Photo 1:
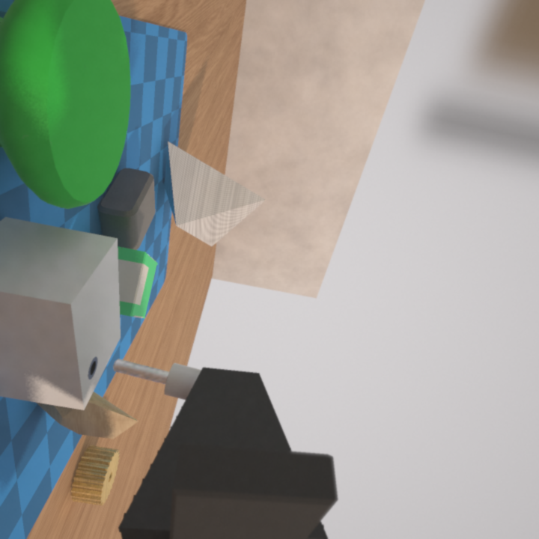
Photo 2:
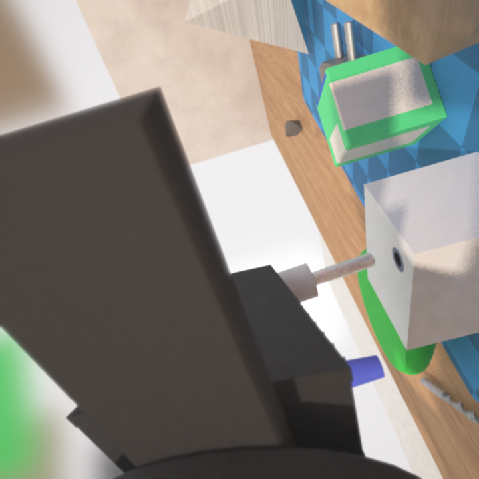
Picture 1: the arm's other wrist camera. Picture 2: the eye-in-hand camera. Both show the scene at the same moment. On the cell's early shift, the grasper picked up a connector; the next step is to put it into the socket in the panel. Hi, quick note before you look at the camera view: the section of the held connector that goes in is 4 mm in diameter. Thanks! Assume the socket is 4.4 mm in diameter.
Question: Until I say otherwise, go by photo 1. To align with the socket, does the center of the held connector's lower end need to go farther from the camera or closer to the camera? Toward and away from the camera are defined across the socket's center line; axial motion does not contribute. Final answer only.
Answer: Closer
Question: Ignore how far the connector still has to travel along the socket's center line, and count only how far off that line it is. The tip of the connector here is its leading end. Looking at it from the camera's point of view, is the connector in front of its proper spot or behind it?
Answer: behind
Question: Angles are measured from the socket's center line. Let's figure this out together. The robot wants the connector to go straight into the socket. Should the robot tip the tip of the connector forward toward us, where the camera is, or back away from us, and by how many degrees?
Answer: Forward toward us, 3 degrees.
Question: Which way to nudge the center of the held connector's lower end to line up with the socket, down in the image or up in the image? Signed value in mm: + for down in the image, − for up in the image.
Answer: 2
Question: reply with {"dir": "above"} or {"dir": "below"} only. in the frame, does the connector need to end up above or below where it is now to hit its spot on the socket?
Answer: {"dir": "below"}
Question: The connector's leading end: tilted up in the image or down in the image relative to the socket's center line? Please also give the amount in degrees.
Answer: Up, 4°
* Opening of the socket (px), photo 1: (92, 368)
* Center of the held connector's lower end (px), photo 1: (114, 364)
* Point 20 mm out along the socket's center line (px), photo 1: (157, 379)
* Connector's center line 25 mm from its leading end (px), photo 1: (191, 384)
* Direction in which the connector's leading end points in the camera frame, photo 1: [-0.97, -0.25, 0.01]
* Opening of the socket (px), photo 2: (397, 259)
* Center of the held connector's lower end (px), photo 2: (372, 259)
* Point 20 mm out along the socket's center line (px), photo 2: (326, 279)
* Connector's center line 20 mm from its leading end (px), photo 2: (305, 282)
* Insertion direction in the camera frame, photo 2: [0.96, -0.27, -0.07]
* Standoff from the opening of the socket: 6 mm
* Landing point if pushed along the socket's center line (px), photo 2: (393, 253)
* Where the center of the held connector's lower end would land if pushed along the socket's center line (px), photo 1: (96, 361)
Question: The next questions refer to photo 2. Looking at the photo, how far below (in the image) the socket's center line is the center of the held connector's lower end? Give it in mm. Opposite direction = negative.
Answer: -2
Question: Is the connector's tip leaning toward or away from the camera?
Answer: It's leaning away from the camera.
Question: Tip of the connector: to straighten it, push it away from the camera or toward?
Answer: Toward
